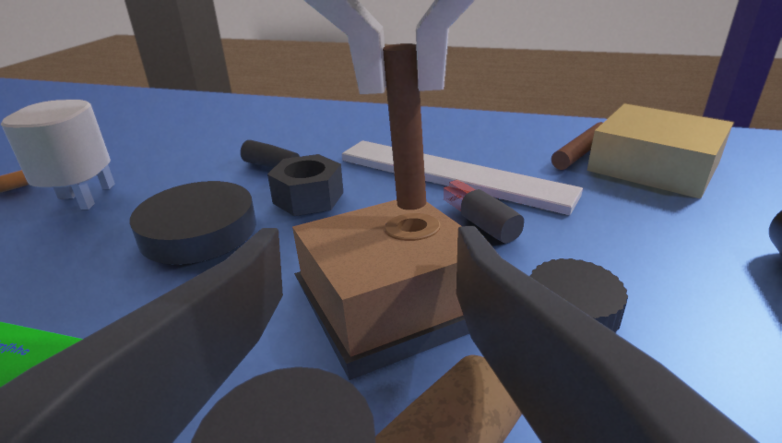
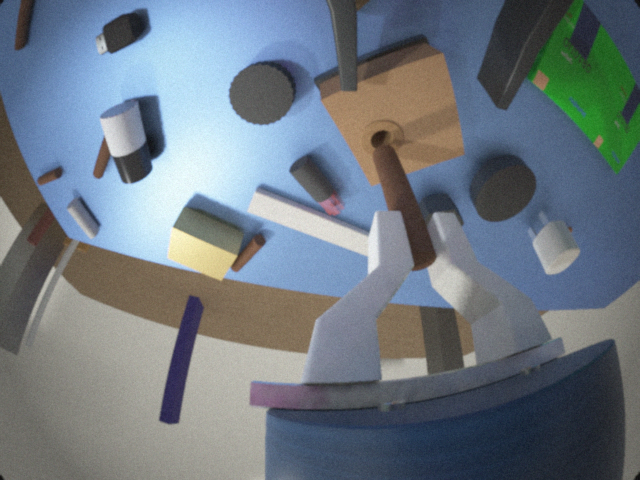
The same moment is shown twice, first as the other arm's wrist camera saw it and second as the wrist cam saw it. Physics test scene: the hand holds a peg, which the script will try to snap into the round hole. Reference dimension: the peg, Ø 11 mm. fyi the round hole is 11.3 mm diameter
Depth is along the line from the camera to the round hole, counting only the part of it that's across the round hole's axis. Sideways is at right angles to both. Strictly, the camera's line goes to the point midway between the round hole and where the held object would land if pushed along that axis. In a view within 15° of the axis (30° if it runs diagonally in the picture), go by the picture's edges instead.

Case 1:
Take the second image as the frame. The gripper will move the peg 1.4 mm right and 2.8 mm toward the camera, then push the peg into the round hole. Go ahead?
No. Swing the peg's rear end 3° away from the camera, pivoting on its tip. Then make that move, and guide it straight in.
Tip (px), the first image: [411, 203]
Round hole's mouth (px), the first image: [412, 224]
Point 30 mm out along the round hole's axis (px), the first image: [407, 147]
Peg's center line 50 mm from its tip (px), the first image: [401, 66]
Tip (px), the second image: [384, 155]
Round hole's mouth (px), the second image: [382, 140]
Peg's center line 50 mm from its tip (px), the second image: [414, 245]
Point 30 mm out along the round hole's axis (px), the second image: [396, 183]
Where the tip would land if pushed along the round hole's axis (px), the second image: [381, 145]
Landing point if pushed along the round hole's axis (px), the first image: [412, 221]

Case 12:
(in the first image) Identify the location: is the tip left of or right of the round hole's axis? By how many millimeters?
Right, 0.3 mm

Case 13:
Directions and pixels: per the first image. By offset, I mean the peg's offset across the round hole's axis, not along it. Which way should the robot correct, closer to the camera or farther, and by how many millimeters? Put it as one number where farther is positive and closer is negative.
-3.1 mm

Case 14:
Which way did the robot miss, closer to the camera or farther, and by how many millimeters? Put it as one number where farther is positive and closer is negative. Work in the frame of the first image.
+3.1 mm
